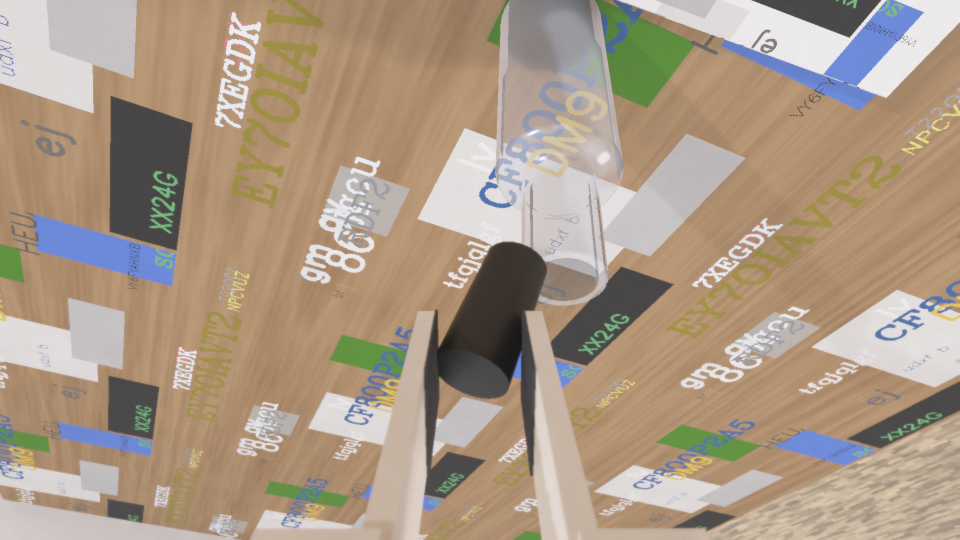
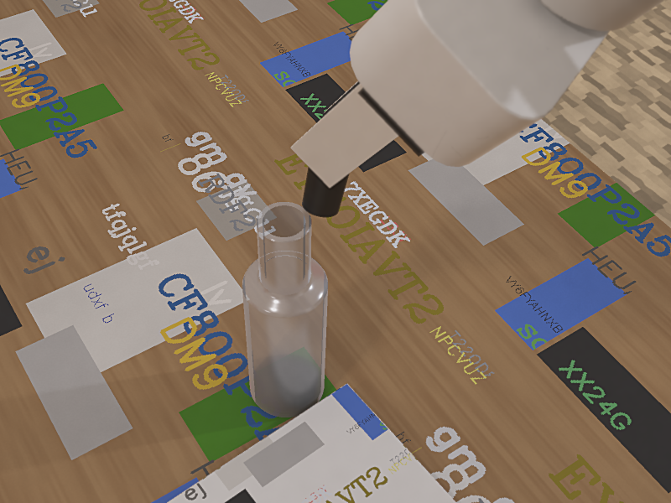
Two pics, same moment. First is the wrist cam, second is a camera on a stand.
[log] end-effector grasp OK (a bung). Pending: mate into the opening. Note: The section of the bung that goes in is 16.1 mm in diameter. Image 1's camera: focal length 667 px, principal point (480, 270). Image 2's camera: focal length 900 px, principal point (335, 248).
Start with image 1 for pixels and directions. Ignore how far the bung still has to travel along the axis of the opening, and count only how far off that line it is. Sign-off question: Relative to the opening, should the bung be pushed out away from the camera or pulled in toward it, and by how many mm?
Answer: Out away from the camera, 10.0 mm

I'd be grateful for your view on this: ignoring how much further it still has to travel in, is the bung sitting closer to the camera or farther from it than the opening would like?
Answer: closer

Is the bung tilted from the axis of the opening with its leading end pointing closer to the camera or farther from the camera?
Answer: farther

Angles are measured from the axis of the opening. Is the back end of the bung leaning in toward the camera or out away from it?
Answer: toward

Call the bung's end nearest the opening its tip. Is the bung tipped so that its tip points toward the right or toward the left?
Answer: Its tip points toward the right.

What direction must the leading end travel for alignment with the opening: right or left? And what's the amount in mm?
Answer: right, 11.6 mm

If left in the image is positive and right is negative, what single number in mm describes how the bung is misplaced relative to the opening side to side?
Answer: +11.6 mm
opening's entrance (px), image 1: (564, 280)
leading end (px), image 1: (516, 264)
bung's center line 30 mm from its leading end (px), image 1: (474, 364)
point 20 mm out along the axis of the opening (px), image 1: (568, 346)
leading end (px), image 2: (320, 206)
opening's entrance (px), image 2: (284, 221)
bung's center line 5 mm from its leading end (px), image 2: (322, 196)
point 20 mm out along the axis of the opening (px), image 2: (283, 185)
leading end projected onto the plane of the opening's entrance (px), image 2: (320, 211)
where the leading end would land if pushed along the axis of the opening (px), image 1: (516, 255)
